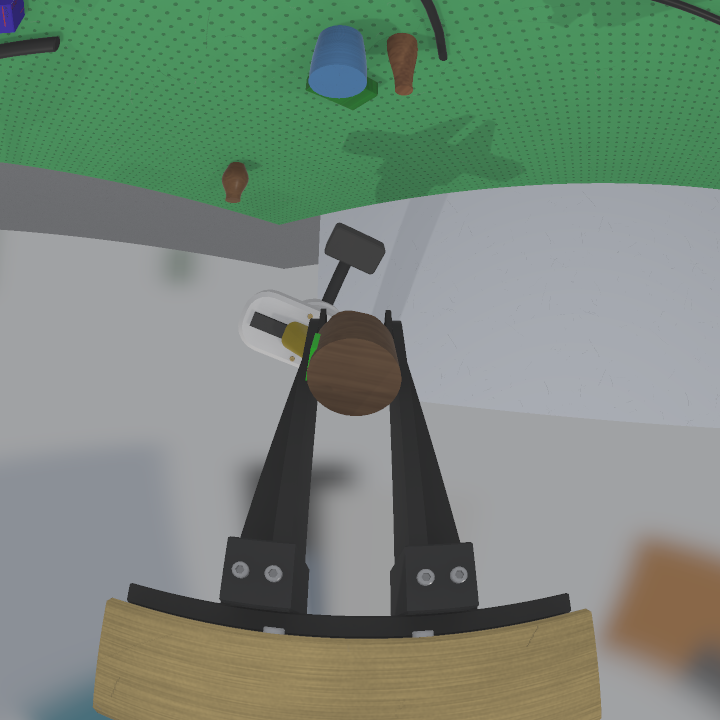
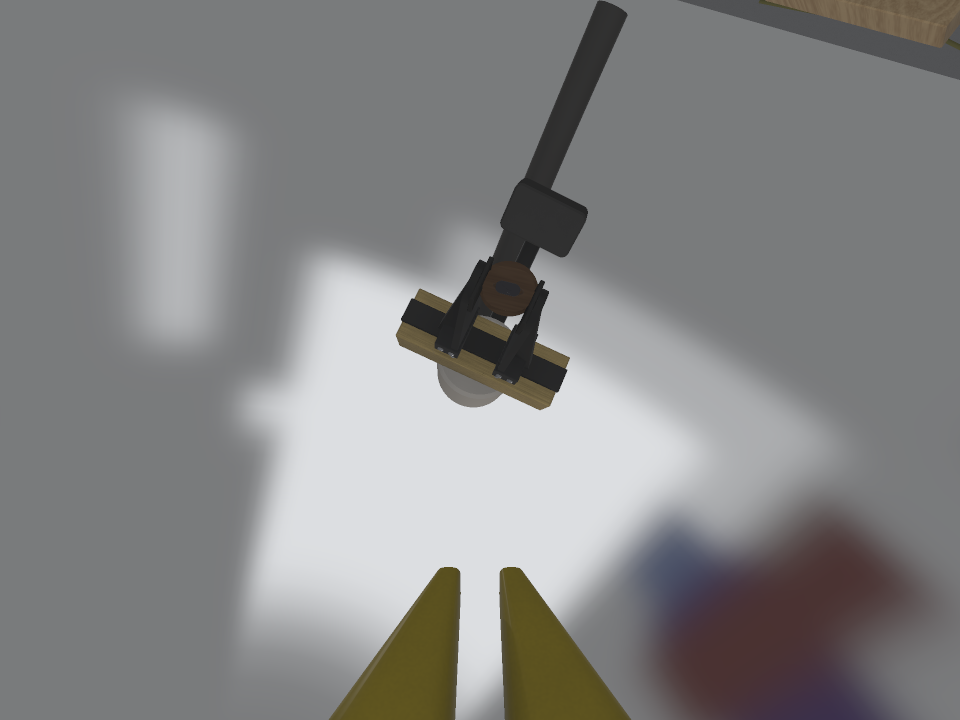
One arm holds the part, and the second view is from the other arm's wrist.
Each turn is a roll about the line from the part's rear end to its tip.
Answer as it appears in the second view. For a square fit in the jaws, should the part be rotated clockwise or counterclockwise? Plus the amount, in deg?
11 deg clockwise

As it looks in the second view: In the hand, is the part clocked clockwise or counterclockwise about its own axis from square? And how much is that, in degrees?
11 deg counterclockwise
